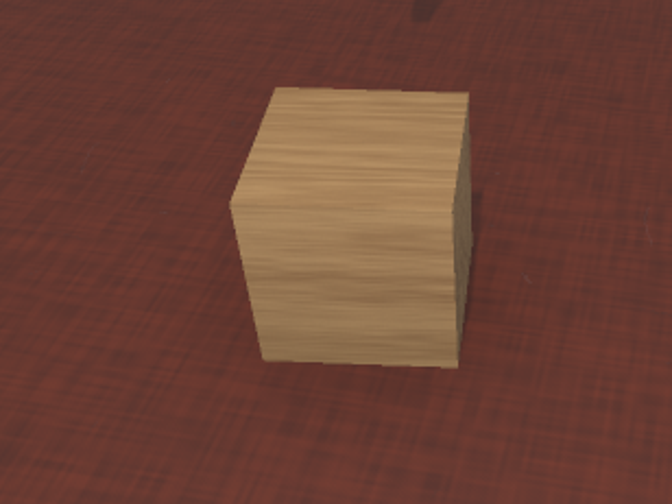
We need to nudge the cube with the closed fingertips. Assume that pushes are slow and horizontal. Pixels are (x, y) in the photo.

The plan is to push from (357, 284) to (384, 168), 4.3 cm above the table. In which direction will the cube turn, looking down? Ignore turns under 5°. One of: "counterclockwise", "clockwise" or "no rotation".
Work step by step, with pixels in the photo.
In the photo, it goes mostly up.
The center of mass is at (366, 226). Projected to the push's height, it's at (360, 171).
The push's line passes right of the center of mass.
Pushing up, right of the center of mass, turns it counterclockwise.
Answer: counterclockwise
